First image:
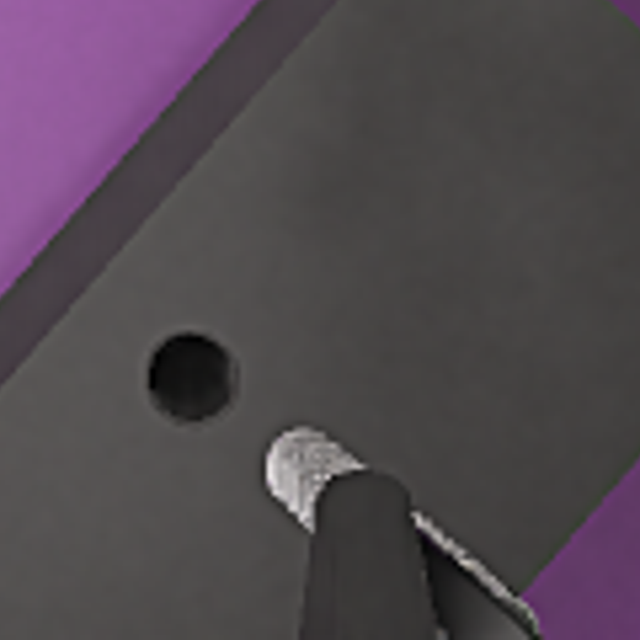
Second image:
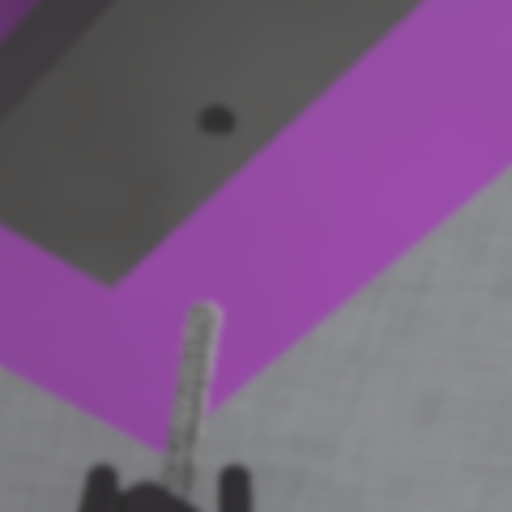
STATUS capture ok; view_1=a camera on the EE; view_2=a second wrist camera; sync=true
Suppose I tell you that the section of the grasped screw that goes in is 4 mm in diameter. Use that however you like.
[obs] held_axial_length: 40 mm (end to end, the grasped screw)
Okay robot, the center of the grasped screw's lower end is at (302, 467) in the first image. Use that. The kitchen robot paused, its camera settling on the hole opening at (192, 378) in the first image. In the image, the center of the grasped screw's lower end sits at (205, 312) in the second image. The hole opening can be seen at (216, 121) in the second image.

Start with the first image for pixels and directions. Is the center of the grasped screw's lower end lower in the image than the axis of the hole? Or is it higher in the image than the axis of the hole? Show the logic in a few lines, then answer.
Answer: Tip at (302, 467), hole at (192, 378)
Gap along the axis ≈ 34.5 mm
Pushed straight in, it lands at (216, 336)
Its miss has a component of 42.5 px up in the image
Scale that way ≈ 16.98 px/mm
Offset = 42.5 / 16.98 = 2.5 mm
=> Higher
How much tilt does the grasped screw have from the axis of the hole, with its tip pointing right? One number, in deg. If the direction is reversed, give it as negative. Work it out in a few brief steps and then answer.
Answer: Tip at (302, 467)
20 mm back along its center line: (420, 573)
If it were straight, that would be at (370, 571)
The difference has a component of 50.9 px right
At about 23.03 px/mm, that's 50.9 / 23.03 = 2.2 mm
Its tail end leans asin(2.2 / 20) = 6° that way, so its tip points left
=> -6
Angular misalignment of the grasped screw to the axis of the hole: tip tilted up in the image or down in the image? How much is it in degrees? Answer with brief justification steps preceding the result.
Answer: Tip at (302, 467)
20 mm back along its center line: (420, 573)
If it were straight, that would be at (370, 571)
The difference has a component of 1.6 px down in the image
At about 23.42 px/mm, that's 1.6 / 23.42 = 0.1 mm
Its tail end leans asin(0.1 / 20) = 0° that way
=> 0°
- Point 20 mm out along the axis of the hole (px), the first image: (235, 453)
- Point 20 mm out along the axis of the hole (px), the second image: (216, 219)
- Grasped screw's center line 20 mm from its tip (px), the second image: (185, 433)
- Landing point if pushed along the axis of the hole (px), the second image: (205, 136)
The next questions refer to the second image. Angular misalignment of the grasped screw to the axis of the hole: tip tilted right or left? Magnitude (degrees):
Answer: 6° right
